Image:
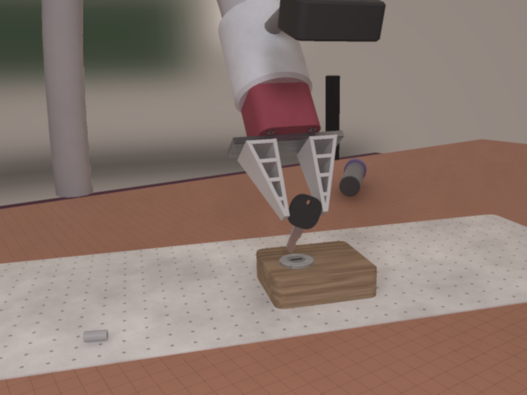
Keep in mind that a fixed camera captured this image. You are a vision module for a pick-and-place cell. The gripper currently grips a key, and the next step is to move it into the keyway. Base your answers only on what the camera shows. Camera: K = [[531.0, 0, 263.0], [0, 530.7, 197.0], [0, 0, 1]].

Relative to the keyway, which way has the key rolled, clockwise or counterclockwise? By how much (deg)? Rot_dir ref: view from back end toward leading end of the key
Unclear from this view: somewhere between 13.0° clockwise and 29.0° counterclockwise. A closer look or another angle would help.

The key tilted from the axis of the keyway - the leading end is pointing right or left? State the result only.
left

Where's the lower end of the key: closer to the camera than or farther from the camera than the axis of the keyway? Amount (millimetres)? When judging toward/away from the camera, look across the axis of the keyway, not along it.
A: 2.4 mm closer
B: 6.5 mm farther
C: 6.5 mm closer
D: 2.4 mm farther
C

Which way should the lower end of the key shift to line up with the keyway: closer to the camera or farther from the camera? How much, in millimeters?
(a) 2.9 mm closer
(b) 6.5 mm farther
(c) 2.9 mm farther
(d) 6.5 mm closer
b

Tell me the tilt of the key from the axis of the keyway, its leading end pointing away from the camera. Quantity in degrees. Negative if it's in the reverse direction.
-10.0

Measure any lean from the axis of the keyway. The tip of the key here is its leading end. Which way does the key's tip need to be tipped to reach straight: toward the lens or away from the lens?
Away from the lens, by 10.0°.

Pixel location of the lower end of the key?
[289, 252]

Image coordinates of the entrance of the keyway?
[296, 259]

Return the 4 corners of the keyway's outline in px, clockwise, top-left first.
[290, 259], [301, 258], [302, 259], [291, 260]

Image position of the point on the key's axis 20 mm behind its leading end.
[298, 227]

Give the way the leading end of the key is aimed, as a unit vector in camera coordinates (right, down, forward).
[-0.34, 0.94, 0.08]

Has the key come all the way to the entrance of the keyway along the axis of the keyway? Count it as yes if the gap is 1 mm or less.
no

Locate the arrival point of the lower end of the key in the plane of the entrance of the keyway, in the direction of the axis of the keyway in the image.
[289, 262]

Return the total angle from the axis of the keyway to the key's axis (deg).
23.0
